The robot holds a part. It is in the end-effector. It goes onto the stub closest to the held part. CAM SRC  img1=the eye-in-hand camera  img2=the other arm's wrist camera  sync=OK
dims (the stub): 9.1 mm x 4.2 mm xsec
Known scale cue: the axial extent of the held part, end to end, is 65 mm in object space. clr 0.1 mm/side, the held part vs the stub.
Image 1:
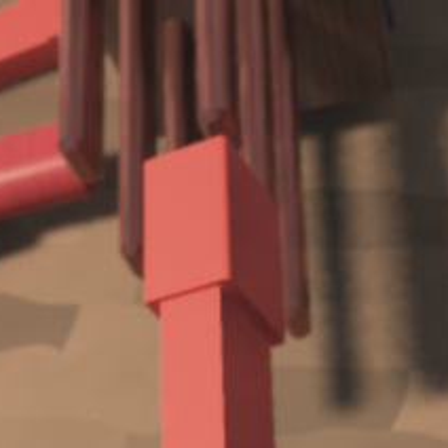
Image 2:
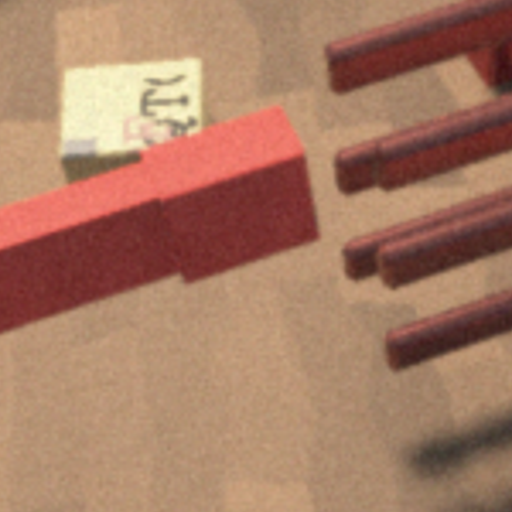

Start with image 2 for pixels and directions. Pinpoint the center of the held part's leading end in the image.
(300, 173)

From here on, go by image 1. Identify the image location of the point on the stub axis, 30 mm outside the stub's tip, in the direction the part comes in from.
(227, 351)

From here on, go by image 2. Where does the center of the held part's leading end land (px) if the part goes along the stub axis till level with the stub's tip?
(373, 149)

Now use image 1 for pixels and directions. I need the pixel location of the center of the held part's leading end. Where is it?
(213, 185)

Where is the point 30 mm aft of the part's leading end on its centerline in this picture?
(220, 412)

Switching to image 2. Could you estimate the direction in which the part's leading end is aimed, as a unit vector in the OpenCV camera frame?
[0.94, -0.32, 0.15]

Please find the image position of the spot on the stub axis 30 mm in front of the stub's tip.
(158, 240)

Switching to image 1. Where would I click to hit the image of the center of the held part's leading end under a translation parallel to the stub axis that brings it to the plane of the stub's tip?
(211, 116)

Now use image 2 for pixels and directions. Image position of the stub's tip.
(374, 169)

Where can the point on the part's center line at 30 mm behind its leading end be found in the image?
(77, 246)

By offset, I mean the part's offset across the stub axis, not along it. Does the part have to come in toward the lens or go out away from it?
out

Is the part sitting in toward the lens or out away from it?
in

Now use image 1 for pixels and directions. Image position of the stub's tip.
(220, 139)

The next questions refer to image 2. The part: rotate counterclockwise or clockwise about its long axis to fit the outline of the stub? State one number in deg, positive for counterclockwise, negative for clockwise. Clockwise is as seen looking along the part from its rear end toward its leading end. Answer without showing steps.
-11

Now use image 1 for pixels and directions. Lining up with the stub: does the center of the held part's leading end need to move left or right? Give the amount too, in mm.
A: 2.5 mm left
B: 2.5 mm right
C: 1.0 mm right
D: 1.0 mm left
C

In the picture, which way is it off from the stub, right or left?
left
